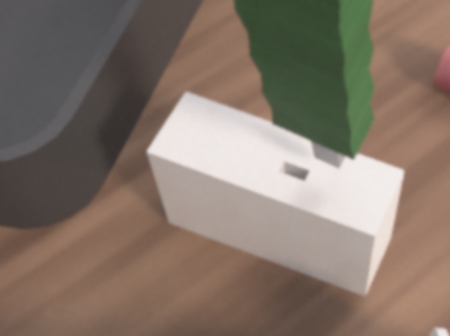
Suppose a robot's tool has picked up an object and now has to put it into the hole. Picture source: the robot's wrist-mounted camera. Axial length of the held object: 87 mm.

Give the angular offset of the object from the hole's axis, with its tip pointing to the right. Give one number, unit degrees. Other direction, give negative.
+5

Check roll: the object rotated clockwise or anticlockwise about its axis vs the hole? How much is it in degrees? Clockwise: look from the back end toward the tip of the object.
clockwise, 4°

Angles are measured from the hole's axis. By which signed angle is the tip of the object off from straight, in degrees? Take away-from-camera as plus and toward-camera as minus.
+14°

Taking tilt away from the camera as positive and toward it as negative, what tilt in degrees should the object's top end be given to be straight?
+14°

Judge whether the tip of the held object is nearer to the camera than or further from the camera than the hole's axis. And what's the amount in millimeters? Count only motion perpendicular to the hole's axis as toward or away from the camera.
nearer, 0.6 mm

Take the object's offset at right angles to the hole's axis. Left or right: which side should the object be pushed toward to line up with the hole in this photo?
left

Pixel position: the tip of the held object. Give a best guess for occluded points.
(329, 158)

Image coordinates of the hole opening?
(294, 171)

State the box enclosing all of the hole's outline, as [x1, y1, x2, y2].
[278, 160, 310, 181]

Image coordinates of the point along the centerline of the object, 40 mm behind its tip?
(306, 20)

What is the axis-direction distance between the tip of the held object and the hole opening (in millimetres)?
4.7 mm

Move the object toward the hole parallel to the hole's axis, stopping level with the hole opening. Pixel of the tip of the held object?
(329, 174)
